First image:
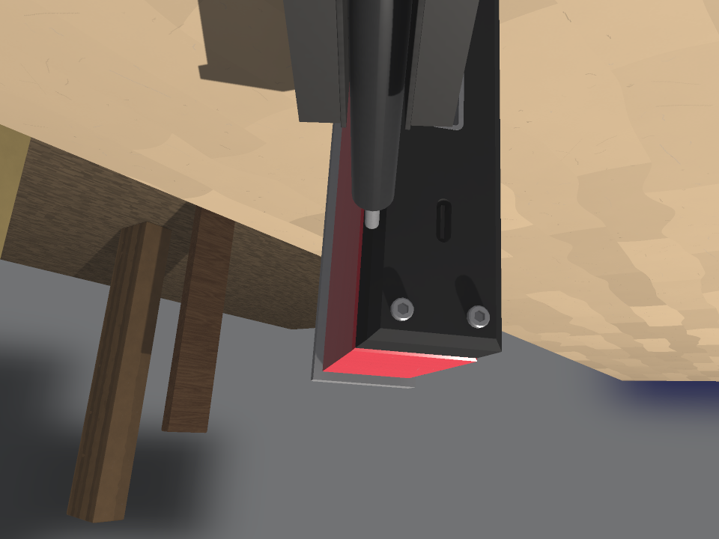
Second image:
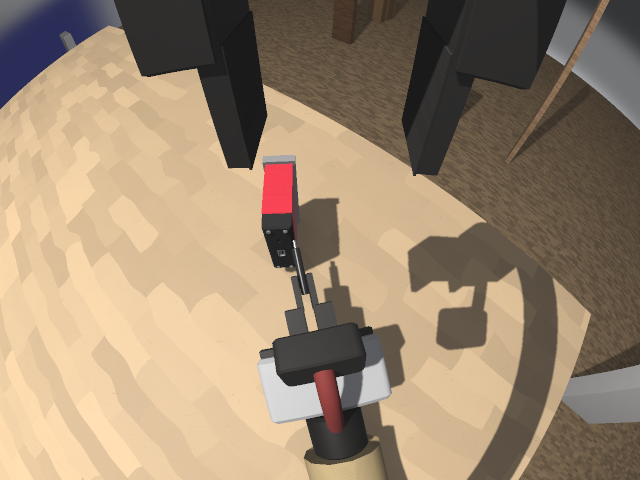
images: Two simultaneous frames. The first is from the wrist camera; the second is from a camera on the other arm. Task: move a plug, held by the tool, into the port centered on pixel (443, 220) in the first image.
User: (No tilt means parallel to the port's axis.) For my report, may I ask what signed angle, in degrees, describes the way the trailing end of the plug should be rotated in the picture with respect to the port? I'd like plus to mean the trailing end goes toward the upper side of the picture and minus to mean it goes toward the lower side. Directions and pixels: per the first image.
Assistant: -14°

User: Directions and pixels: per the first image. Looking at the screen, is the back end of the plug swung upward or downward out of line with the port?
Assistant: upward

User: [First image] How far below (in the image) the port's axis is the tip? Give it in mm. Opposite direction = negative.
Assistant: -1

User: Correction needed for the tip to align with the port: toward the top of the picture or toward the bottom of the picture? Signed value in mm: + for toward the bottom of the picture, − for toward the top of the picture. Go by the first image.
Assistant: +1

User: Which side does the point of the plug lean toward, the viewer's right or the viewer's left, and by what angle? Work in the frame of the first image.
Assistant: The viewer's right, 10°

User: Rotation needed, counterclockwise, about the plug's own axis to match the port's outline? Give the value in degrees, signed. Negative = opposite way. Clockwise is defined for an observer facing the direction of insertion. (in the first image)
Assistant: 0
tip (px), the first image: (372, 210)
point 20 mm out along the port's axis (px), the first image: (486, 175)
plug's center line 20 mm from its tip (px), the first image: (375, 131)
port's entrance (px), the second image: (278, 240)
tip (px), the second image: (294, 241)
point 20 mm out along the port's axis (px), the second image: (278, 261)
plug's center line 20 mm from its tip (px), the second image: (298, 263)
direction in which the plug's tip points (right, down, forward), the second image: [-0.22, -0.96, 0.19]
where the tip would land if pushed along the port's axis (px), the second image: (294, 240)
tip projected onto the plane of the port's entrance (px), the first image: (371, 212)
